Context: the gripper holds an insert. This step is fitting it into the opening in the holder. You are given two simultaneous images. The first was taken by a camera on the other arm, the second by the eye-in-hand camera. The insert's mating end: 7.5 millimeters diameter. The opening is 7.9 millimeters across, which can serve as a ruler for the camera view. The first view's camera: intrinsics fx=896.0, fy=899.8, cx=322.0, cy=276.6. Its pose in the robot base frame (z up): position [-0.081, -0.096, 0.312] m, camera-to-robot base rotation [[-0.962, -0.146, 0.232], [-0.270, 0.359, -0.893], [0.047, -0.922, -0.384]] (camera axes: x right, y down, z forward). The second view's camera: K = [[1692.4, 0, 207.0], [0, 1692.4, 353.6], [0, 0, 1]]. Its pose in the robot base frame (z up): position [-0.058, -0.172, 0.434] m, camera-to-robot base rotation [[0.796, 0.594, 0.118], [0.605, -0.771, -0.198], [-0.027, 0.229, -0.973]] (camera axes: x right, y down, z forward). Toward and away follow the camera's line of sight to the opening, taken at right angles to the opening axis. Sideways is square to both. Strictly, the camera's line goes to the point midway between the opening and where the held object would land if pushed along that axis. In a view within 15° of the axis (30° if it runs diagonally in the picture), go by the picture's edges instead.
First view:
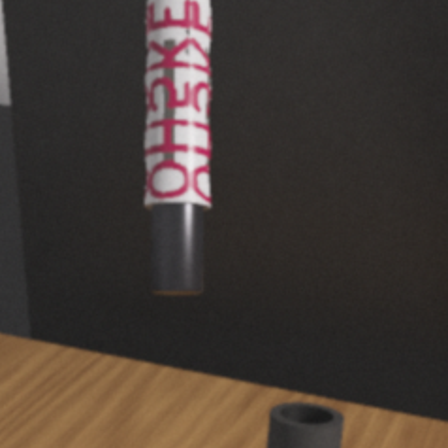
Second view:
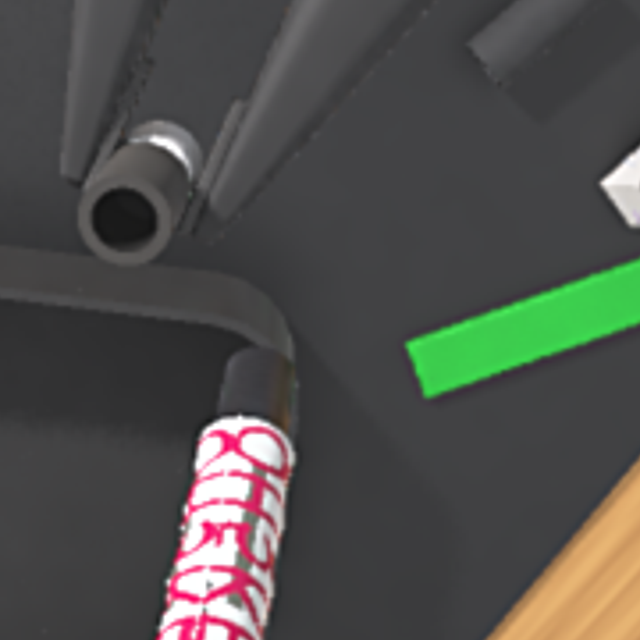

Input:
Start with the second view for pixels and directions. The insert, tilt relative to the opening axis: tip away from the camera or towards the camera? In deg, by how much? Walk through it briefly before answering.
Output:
Tip at [261, 372]
30 mm back along its center line: [221, 582]
If it were straight, that would be at [219, 505]
The difference has a component of 77.2 px away from the camera
At about 9.46 px/mm, that's 77.2 / 9.46 = 8.2 mm
Its tail end leans asin(8.2 / 30) = 16° that way, so its tip points towards the camera
Final answer: 16 degrees towards

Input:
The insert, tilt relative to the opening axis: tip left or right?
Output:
left

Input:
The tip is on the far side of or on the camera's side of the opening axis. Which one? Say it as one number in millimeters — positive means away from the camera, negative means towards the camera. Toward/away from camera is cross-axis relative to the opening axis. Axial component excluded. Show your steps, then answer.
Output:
The second view: tip at [261, 372], opening at [124, 220]
The first view: tip at [177, 292], opening at [307, 414]
Let g be the gap along the axis, d the offset away from the second view's camera, and s the offset to the right in the second view
s ≈ 20.7 mm
In the second view it looks 5.8 mm out along the axis: 0.38 g + 0.92 d - 0.13 s = 5.8
In the first view it looks 15.3 mm out along the axis: 0.94 g + 0.33 d = 15.3
Solving: g = 15.2 mm, d = 2.9 mm
Final answer: 2.9
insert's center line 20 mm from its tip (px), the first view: [177, 156]
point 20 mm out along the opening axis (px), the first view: [321, 278]
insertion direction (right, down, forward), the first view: [-0.10, 0.98, 0.18]
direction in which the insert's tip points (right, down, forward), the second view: [0.15, -0.65, 0.75]
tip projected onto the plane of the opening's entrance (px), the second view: [278, 319]
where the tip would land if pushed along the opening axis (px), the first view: [169, 392]

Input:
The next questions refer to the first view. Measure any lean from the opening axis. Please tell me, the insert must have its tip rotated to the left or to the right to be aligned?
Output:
To the left.
